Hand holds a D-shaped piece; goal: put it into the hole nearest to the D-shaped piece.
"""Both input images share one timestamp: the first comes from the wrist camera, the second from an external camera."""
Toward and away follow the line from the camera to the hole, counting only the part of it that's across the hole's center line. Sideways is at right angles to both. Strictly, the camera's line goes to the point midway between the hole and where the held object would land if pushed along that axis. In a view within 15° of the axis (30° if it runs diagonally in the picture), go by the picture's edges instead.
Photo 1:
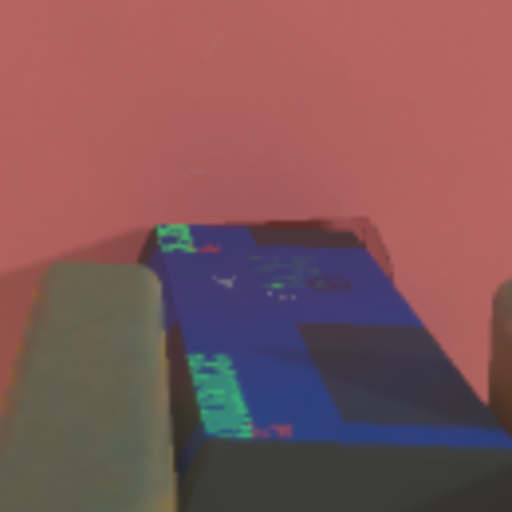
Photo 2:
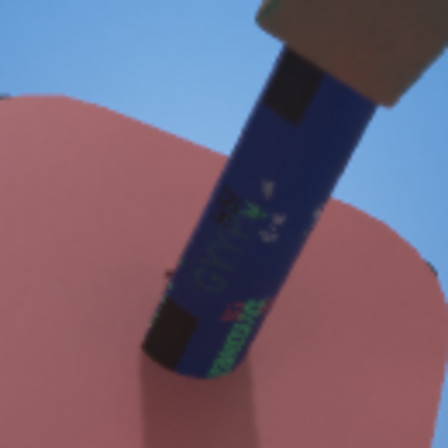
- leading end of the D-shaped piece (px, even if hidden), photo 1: (251, 295)
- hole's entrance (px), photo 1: (271, 294)
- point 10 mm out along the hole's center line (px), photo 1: (280, 315)
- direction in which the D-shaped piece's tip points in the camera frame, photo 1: [0.03, 0.05, 1.00]
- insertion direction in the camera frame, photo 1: [0.03, 0.05, 1.00]
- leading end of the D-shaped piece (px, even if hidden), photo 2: (187, 328)
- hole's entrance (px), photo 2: (189, 322)
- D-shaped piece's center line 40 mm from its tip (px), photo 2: (296, 113)
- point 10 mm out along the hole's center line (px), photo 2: (215, 271)
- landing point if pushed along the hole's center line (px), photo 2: (187, 329)
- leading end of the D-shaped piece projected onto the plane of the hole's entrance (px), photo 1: (251, 294)
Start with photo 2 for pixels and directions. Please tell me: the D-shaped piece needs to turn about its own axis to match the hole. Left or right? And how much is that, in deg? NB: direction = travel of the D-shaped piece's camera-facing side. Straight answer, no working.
right, 5°
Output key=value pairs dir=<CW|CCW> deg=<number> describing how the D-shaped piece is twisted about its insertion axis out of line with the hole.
dir=CW deg=5
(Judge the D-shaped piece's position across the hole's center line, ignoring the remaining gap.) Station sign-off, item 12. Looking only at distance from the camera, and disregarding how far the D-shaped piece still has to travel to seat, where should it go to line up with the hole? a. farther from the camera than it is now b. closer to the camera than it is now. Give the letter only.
a
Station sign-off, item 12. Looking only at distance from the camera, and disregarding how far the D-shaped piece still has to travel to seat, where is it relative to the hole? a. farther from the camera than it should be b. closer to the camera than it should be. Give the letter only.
b
